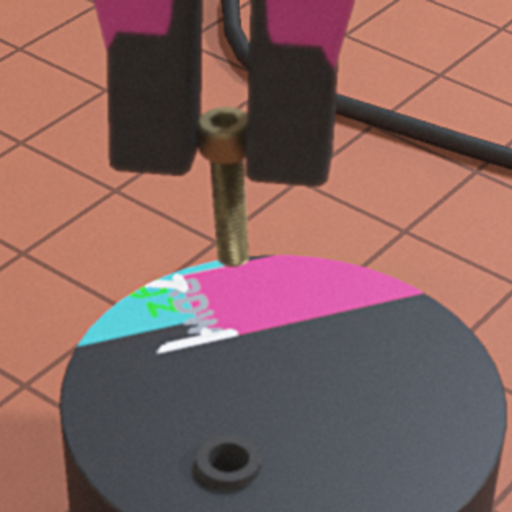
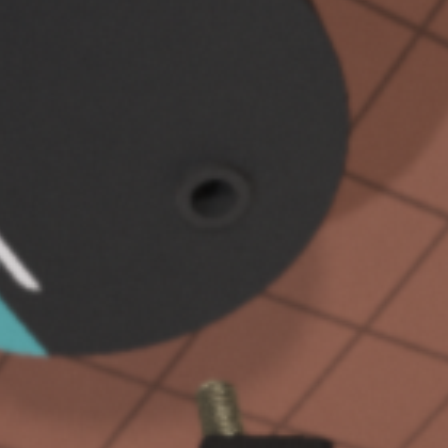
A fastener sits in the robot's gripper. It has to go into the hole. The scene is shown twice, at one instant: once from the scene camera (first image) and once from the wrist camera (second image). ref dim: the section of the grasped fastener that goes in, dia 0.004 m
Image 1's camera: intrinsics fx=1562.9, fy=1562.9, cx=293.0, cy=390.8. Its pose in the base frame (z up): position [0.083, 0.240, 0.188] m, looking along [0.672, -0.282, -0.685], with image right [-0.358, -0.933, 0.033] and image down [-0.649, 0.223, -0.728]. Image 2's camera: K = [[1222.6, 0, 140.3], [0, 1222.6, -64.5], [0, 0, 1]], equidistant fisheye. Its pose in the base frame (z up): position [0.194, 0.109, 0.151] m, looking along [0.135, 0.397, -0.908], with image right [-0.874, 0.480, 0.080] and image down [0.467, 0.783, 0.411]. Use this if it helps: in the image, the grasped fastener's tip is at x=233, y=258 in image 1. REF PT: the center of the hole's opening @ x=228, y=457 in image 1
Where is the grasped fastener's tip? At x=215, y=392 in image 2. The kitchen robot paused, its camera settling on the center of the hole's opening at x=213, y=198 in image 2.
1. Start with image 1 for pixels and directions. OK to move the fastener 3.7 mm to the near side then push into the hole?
No. Swing the fastener's tail end 3° right, pivoting on its tip. Then make that move, and guide it straight in.
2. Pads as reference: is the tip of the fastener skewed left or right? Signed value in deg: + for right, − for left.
3
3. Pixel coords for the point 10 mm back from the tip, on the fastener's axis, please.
x=228, y=190
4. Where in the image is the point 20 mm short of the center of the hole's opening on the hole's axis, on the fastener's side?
x=229, y=345
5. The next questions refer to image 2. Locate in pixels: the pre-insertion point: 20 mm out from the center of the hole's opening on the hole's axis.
x=238, y=314
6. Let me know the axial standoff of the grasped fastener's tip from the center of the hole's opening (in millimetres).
30.8
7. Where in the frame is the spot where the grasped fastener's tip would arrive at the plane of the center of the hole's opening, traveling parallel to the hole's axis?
x=181, y=201
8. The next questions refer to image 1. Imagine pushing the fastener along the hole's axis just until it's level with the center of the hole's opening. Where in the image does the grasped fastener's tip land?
x=231, y=437
